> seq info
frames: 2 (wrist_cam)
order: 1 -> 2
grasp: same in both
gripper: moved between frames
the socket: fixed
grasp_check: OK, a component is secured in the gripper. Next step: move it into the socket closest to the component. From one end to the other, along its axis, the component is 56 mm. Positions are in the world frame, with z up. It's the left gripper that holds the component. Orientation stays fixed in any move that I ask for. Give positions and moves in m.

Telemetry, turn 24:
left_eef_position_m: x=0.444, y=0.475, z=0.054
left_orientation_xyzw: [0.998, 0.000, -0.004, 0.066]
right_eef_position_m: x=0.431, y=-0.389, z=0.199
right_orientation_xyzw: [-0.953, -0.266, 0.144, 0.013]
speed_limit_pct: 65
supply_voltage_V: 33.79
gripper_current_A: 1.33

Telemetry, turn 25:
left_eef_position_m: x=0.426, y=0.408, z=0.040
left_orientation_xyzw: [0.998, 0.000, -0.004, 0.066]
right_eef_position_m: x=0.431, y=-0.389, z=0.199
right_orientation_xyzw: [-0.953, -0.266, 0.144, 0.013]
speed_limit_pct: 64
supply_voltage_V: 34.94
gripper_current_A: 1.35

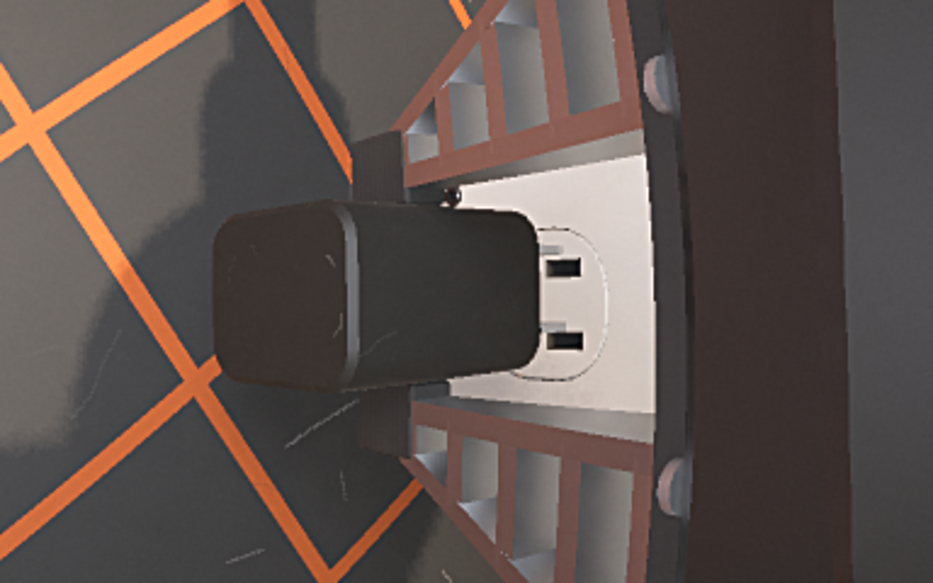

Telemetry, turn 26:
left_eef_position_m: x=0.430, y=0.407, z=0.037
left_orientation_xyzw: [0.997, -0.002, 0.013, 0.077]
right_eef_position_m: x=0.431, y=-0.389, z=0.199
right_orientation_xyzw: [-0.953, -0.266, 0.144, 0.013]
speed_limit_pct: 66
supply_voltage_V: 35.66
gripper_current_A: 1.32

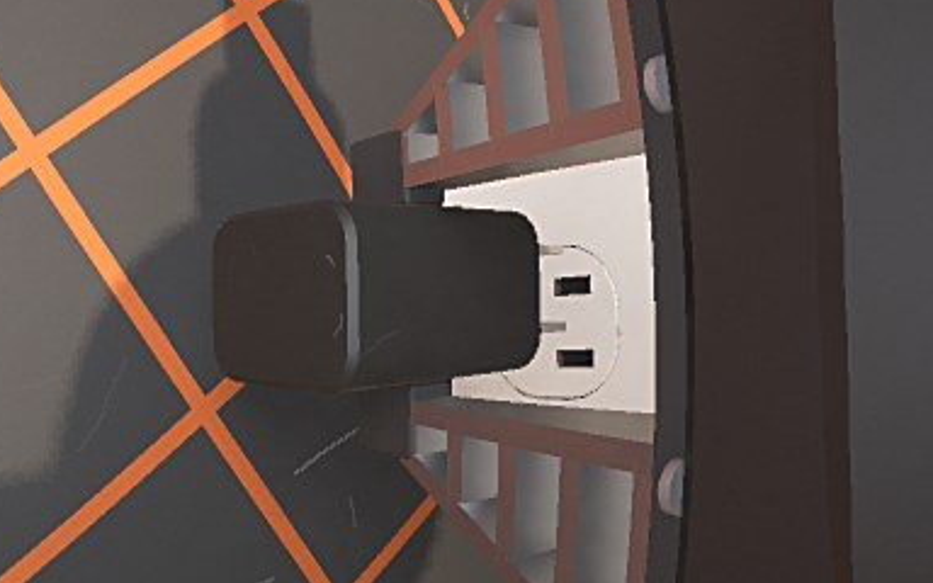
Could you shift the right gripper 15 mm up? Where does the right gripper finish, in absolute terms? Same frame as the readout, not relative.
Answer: x=0.431, y=-0.389, z=0.214
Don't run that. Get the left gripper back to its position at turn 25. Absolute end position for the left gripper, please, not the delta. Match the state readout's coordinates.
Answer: x=0.426, y=0.408, z=0.040
